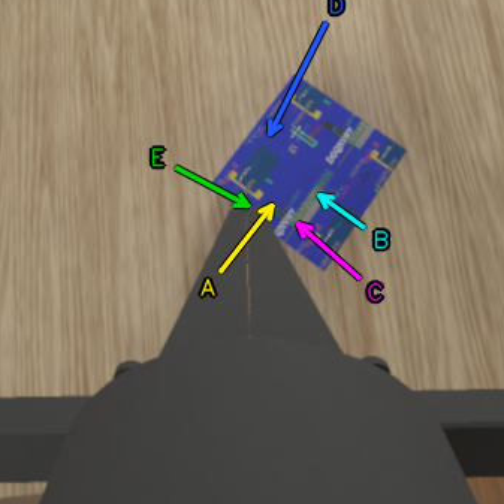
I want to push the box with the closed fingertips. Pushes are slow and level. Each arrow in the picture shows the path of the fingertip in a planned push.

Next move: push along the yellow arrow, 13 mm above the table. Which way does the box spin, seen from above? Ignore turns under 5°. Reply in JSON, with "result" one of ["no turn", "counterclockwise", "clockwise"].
{"result": "no turn"}
